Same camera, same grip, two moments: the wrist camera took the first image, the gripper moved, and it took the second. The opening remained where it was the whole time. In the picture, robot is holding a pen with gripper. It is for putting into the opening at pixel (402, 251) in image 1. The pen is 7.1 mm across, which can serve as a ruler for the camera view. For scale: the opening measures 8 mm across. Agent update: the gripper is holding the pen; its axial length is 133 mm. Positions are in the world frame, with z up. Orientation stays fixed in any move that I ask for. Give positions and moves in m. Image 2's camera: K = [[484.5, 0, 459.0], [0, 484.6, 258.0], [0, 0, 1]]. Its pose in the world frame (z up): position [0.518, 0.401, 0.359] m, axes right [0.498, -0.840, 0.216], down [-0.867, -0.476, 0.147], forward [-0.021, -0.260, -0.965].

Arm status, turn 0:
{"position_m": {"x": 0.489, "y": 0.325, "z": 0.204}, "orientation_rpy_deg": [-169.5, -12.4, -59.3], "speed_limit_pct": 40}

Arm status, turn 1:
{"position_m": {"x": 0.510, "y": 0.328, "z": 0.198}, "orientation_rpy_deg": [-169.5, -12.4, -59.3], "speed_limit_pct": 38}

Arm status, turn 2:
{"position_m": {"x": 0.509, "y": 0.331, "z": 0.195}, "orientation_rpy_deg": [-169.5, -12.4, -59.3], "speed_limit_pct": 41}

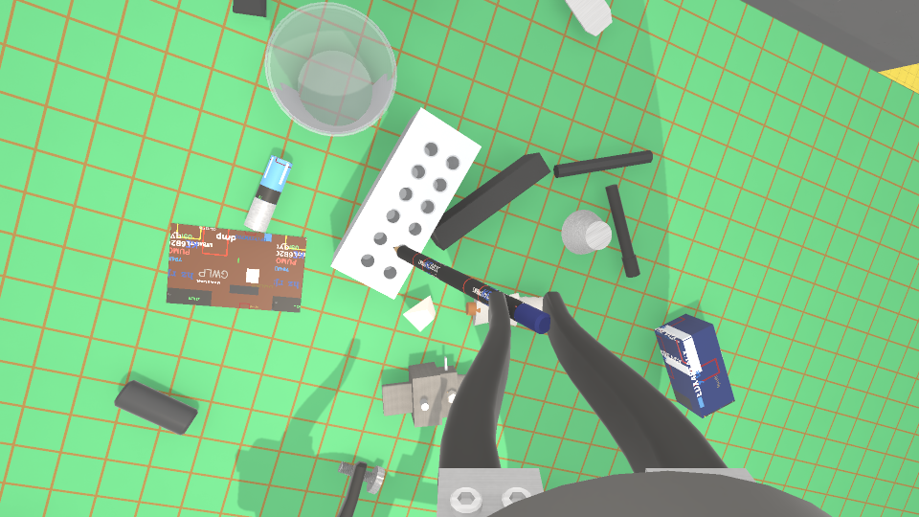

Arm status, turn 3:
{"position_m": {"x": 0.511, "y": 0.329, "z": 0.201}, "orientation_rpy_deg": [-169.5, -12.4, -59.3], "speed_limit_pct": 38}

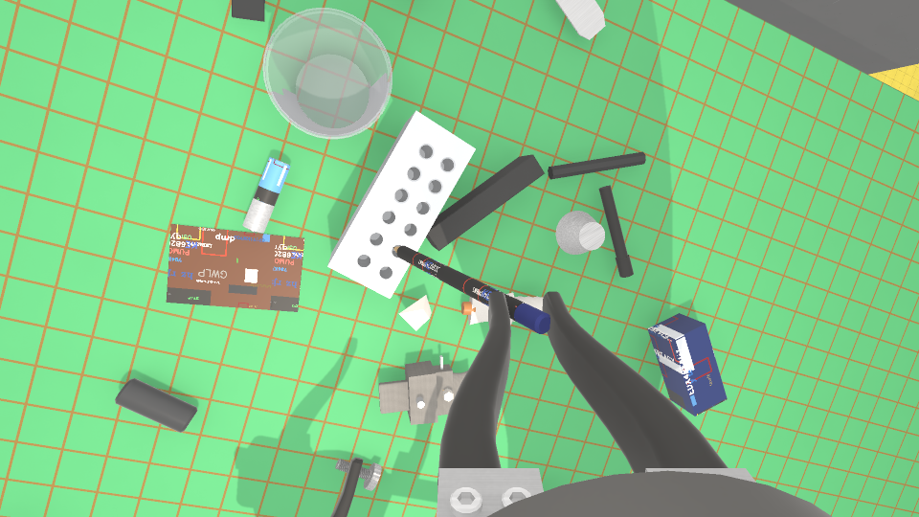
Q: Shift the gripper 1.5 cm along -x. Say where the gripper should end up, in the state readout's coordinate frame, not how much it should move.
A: {"x": 0.496, "y": 0.329, "z": 0.201}

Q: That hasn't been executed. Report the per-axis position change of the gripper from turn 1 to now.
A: {"x": 0.001, "y": 0.001, "z": 0.003}

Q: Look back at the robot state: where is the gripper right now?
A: {"x": 0.511, "y": 0.329, "z": 0.201}
